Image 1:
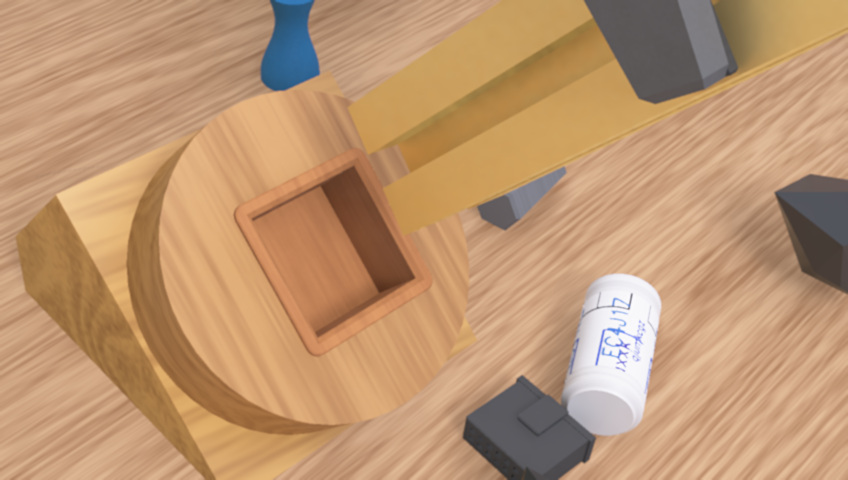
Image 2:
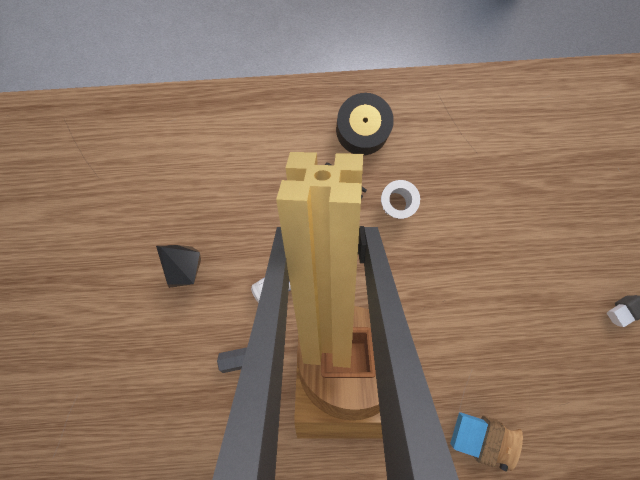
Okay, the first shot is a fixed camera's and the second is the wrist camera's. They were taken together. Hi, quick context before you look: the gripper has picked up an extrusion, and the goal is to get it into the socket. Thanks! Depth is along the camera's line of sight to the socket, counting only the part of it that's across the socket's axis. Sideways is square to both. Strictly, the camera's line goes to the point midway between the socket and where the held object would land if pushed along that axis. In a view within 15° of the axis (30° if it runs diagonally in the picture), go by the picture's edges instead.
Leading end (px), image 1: [427, 152]
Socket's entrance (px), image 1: [338, 248]
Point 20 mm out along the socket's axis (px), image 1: [379, 227]
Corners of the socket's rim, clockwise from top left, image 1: [253, 217], [356, 163], [418, 277], [320, 337]
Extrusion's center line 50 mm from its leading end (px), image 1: [570, 71]
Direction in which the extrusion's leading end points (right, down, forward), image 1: [-0.53, 0.25, 0.81]
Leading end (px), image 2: [328, 343]
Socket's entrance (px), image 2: [347, 350]
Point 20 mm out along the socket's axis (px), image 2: [349, 337]
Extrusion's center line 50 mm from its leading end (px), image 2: [327, 301]
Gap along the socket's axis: 29.7 mm
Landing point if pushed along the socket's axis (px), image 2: [328, 362]
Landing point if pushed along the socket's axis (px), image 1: [364, 188]
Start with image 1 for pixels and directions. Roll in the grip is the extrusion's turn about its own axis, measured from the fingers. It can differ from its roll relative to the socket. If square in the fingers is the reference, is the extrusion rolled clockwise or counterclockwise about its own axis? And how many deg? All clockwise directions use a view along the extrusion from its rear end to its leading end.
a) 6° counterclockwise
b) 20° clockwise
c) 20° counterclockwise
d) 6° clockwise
d
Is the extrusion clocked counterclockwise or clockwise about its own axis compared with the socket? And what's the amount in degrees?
Clockwise, 6°
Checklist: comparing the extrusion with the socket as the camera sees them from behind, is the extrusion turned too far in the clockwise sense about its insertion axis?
Yes
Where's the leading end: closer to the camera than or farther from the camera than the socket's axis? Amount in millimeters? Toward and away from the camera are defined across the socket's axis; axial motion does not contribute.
Farther, 14.3 mm
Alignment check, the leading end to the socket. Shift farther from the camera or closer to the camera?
Closer
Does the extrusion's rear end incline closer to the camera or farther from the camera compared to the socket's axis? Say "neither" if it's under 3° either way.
neither
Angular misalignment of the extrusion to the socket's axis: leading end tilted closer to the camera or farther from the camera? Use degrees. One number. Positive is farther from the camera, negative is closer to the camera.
-2
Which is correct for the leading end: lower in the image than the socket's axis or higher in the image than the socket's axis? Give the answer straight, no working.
Higher
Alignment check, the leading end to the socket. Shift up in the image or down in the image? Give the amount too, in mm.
Down, 9.5 mm
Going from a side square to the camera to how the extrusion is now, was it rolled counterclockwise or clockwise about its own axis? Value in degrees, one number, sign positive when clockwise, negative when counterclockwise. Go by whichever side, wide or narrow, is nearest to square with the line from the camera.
8
